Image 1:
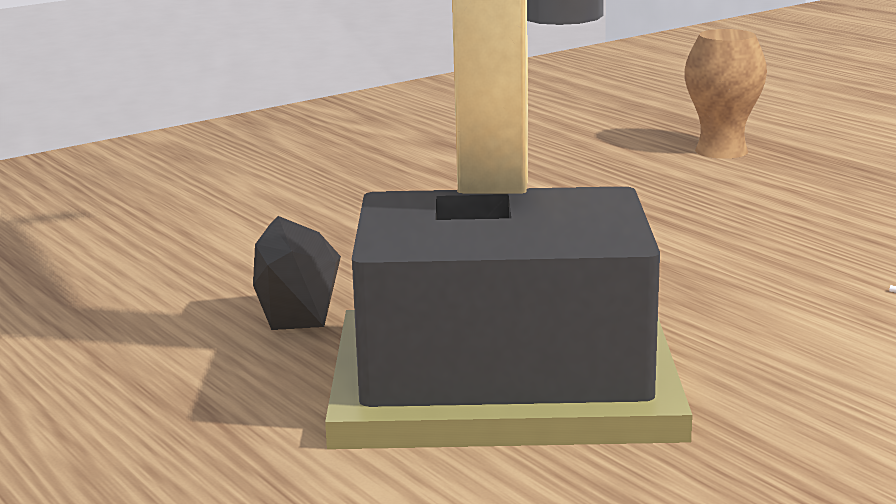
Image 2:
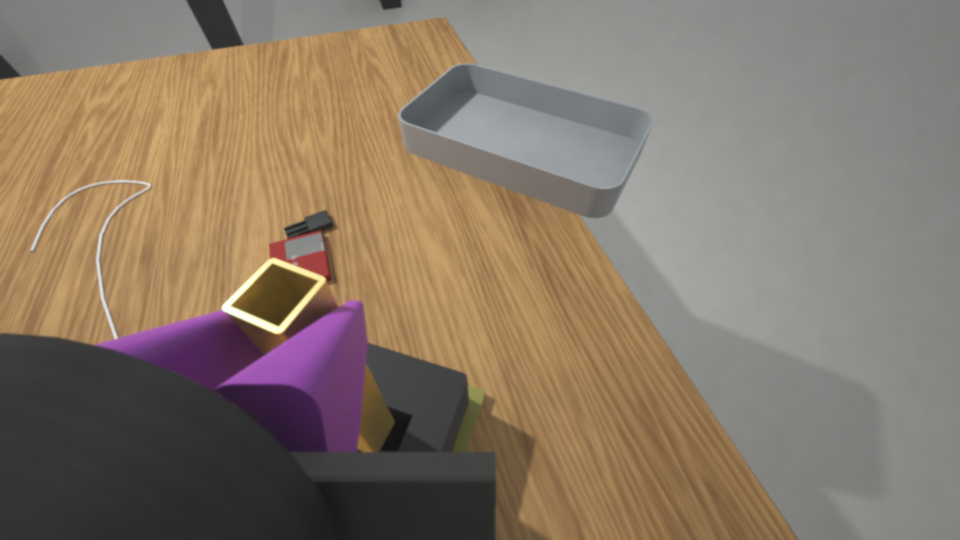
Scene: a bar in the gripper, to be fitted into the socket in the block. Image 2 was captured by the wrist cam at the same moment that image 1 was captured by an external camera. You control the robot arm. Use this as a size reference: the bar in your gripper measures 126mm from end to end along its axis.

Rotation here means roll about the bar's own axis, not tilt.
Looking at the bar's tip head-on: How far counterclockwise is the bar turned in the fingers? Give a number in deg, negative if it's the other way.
23
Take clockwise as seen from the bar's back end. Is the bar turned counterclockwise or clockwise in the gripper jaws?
clockwise
